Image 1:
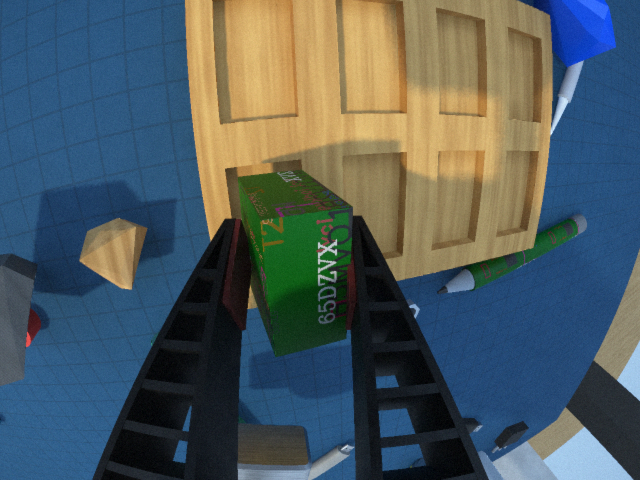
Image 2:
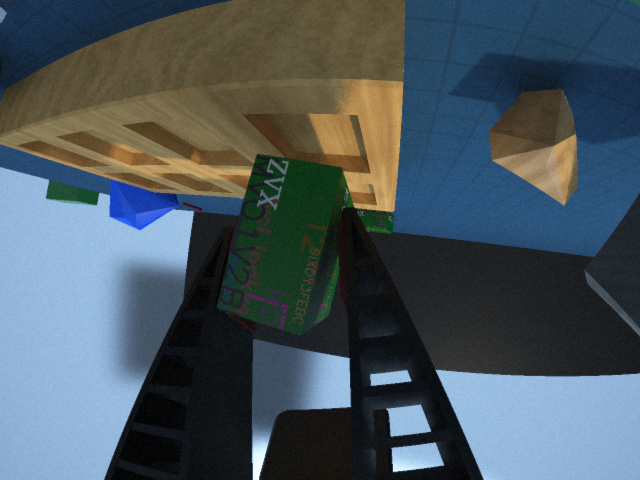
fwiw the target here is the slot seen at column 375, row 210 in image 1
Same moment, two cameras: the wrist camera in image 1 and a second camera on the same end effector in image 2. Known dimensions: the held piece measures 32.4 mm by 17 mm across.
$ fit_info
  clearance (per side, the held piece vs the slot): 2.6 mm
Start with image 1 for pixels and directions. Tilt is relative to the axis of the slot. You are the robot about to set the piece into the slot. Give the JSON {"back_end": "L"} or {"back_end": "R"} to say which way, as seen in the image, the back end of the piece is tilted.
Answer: {"back_end": "R"}
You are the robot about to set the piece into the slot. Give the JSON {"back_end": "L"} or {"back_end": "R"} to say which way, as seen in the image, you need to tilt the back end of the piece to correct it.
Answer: {"back_end": "L"}
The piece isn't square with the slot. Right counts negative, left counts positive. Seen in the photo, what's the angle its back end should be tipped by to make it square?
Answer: 6°
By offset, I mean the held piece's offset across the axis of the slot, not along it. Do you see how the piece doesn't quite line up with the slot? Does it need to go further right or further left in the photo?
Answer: It needs to go further right.
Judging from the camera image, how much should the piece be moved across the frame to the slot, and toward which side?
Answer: 35 mm toward the right
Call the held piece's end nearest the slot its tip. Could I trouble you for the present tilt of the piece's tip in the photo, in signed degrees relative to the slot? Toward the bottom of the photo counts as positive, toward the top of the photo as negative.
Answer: -3°
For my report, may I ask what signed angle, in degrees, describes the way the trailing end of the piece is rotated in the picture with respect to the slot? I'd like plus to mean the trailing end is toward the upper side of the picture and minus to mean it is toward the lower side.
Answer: -3°
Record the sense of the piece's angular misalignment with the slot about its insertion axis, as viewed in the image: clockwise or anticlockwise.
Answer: clockwise
